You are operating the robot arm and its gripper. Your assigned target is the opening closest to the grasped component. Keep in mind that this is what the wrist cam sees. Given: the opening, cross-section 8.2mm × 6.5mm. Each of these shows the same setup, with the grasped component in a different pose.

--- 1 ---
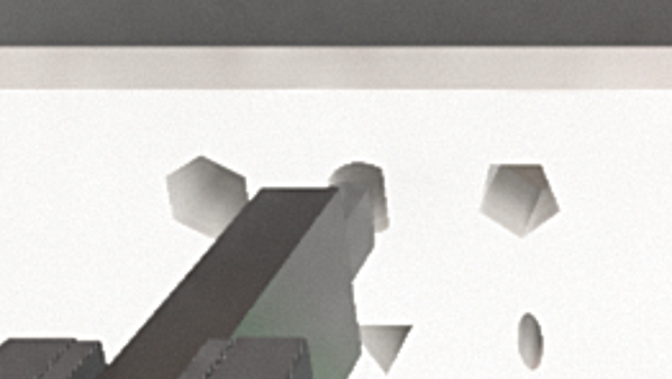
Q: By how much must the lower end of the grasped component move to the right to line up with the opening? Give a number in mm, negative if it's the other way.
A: 0.0
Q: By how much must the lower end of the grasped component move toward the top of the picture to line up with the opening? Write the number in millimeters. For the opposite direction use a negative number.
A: 0.0
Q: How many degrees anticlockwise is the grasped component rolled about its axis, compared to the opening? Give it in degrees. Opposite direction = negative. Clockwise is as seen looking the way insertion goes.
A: 0.0

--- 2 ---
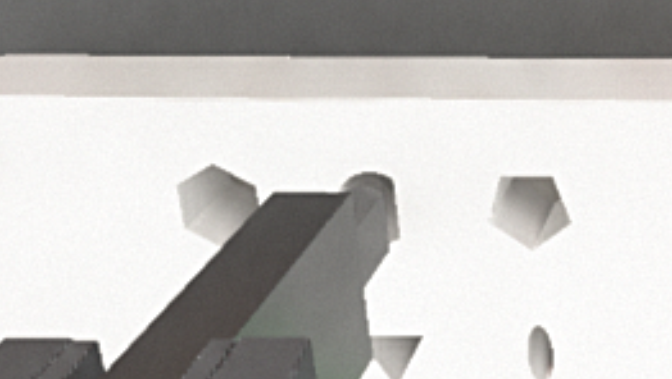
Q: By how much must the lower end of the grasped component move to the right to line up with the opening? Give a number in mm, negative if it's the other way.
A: -0.1
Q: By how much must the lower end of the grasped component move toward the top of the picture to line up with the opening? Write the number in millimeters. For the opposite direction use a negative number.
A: 0.0
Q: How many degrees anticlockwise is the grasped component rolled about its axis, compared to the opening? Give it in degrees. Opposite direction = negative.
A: 0.0

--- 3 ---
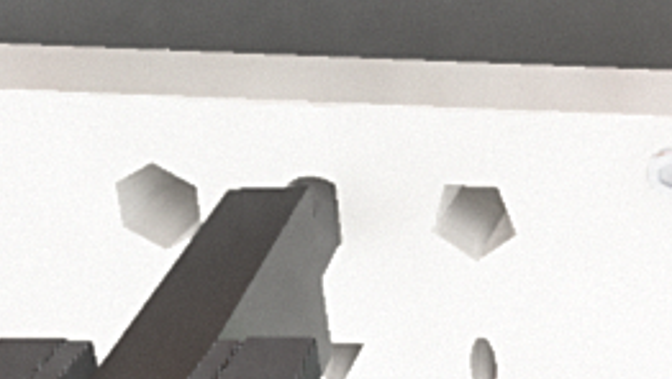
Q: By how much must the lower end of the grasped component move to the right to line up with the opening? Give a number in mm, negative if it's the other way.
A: 0.0
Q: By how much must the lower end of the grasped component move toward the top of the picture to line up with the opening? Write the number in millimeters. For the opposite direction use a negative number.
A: 0.0
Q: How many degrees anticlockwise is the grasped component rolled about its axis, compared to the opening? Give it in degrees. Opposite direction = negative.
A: 1.6

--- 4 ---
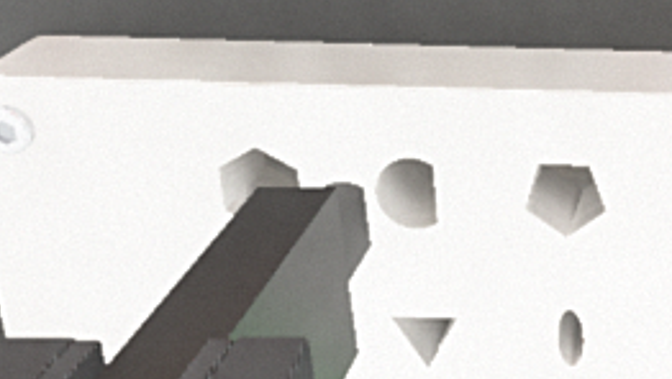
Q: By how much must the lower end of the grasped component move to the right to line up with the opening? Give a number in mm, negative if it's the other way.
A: 4.9
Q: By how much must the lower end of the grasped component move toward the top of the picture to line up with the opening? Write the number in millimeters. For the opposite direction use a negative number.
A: -0.8
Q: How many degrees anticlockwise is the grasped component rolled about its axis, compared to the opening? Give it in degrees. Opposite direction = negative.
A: 1.5
